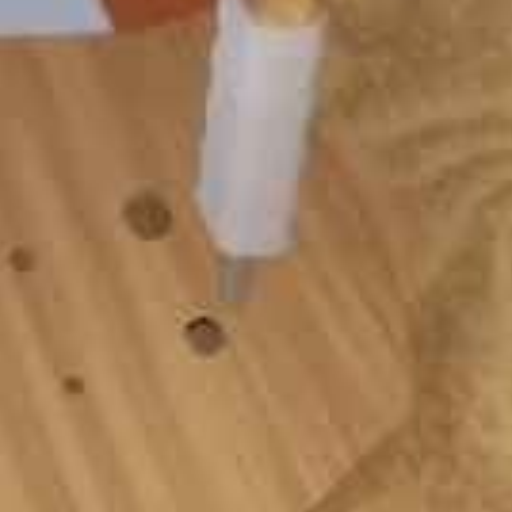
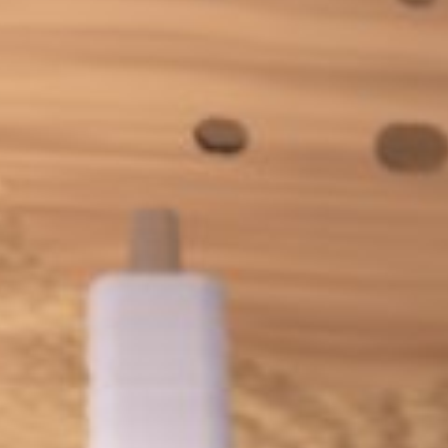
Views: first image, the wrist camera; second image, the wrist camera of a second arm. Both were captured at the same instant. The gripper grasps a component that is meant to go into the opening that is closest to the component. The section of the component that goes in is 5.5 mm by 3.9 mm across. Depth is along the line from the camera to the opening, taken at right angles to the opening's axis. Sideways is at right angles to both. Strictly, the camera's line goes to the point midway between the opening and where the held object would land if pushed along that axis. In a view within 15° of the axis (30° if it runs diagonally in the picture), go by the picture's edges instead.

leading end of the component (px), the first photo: [231, 298]
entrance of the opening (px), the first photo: [204, 336]
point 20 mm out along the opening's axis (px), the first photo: [198, 257]
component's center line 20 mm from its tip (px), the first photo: [249, 172]
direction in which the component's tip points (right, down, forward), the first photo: [-0.14, 0.77, 0.63]
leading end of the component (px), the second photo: [153, 219]
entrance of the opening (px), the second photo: [221, 136]
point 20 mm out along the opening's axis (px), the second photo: [188, 223]
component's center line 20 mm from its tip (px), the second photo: [157, 353]
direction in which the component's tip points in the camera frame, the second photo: [-0.07, -0.80, 0.59]
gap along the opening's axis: 15.7 mm
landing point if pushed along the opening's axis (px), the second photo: [180, 151]
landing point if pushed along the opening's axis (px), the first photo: [234, 358]
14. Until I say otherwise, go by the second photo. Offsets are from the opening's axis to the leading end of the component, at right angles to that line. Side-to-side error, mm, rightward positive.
-3.7 mm
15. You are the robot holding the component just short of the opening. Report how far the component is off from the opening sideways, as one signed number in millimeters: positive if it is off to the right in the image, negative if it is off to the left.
-3.7 mm
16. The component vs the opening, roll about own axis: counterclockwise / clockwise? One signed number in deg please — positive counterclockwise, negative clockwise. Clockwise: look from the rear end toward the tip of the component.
-6
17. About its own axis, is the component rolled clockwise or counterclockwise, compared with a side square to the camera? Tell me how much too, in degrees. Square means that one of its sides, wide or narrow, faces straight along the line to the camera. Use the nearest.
4° clockwise
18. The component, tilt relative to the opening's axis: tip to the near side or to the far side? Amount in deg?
8° to the near side
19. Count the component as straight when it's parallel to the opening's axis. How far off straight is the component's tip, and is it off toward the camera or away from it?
8°, toward the camera
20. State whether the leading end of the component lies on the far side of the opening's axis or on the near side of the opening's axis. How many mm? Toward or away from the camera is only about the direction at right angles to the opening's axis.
3.8 mm to the far side
